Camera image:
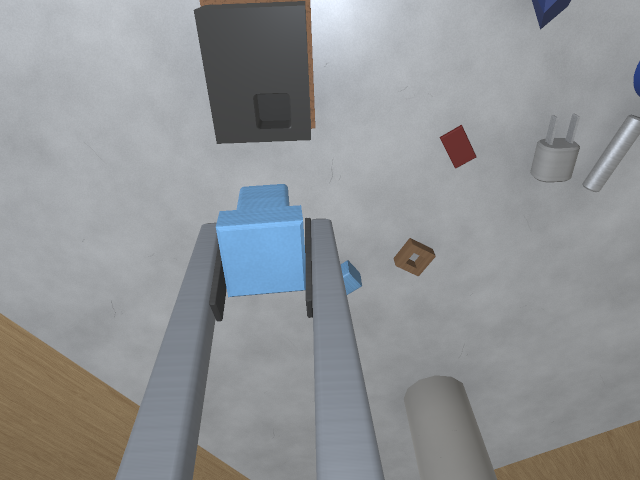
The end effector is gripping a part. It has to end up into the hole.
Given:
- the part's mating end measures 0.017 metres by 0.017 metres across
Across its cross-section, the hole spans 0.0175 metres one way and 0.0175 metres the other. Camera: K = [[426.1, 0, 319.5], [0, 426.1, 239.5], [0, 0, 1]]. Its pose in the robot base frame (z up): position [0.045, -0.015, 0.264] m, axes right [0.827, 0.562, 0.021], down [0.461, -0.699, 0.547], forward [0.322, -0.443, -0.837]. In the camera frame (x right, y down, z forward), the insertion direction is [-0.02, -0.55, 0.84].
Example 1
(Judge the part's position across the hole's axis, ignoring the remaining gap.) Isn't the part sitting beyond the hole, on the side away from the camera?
Yes
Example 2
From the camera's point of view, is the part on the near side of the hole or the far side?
The far side.
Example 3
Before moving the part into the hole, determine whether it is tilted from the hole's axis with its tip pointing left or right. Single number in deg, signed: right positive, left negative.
-3
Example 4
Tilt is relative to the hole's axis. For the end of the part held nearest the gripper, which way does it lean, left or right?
right
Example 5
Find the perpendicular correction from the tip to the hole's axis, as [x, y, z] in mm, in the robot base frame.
[-8.0, 7.1, 0.0]
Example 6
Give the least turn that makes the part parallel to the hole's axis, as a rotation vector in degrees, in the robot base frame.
[6, -1, 0]
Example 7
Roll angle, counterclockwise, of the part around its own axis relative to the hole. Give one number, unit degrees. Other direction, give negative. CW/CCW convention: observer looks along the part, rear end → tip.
0
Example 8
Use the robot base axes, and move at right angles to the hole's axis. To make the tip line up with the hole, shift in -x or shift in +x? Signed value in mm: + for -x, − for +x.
8.0
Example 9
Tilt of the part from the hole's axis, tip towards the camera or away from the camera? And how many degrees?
Away, 5°
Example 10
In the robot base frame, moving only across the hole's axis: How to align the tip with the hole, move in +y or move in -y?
+y
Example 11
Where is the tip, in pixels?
x=265, y=207
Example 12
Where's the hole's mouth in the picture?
x=272, y=111
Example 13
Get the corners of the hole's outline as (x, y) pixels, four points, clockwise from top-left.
x=253, y=94, x=288, y=93, x=291, y=128, x=257, y=129
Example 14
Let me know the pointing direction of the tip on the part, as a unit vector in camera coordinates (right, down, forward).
[-0.10, -0.49, 0.87]
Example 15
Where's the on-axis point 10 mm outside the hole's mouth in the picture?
x=271, y=118
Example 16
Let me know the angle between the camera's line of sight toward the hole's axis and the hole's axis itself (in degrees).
17°
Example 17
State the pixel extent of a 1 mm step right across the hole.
2.0
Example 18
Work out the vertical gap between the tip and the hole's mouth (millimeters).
80.8 mm
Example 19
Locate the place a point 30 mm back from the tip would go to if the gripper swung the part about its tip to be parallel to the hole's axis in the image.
x=257, y=255
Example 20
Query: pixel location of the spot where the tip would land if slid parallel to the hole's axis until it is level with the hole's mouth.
x=279, y=131
